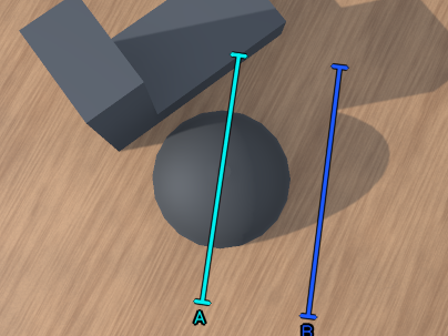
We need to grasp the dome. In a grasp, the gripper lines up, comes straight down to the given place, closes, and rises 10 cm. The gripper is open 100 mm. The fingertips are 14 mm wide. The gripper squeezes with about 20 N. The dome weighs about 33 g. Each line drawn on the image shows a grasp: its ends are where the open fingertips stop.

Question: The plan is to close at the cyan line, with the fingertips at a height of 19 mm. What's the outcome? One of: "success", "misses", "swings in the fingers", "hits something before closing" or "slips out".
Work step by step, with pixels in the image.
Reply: Open fingertips: (202, 302) and (238, 55)
Way in: clear.
The fingers overlap it by 11 mm from their tips.
They meet a corner or a slope.
That's too steep for friction to hold.
Answer: slips out
